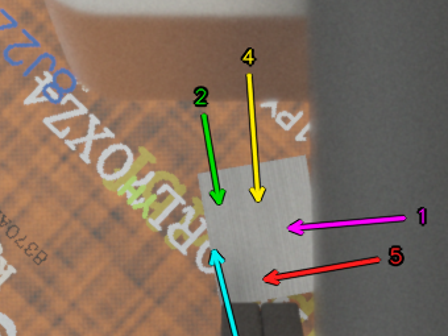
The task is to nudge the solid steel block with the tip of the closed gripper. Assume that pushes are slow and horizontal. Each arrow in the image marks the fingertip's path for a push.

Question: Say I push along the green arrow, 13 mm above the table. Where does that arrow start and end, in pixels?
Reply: From [203, 115] to [219, 202]

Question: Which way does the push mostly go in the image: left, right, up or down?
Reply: down

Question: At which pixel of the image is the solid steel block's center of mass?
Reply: [260, 230]

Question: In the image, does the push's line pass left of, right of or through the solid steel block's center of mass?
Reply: Left of it

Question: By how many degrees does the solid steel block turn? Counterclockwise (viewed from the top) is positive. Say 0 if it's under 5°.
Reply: 21
